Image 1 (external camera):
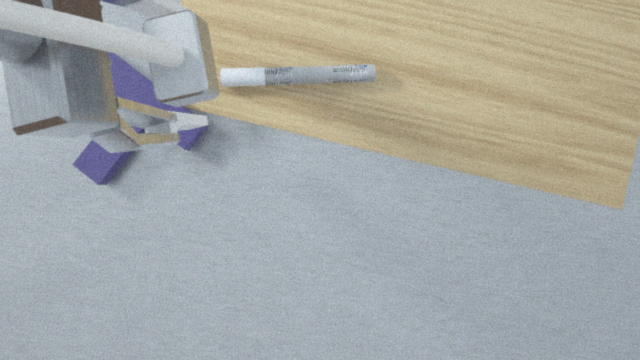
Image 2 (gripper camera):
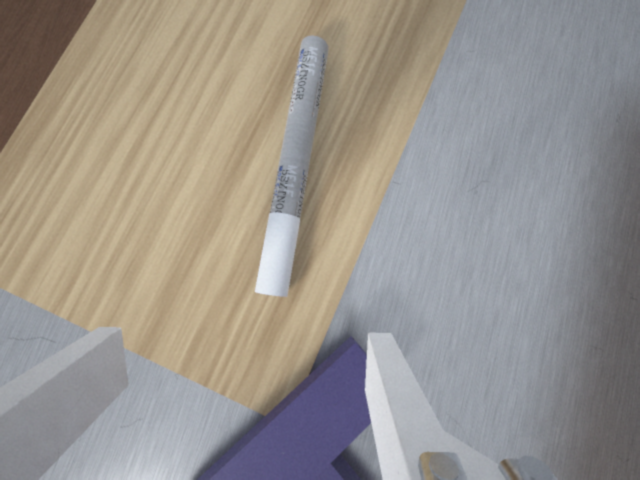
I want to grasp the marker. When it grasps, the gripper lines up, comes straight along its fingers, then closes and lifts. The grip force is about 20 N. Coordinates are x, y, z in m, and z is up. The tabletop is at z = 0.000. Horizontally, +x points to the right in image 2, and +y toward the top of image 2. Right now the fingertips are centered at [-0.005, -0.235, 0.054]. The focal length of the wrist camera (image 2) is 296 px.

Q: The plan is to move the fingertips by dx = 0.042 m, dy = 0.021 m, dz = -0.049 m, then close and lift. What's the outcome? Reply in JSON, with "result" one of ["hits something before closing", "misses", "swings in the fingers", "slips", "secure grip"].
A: {"result": "hits something before closing"}
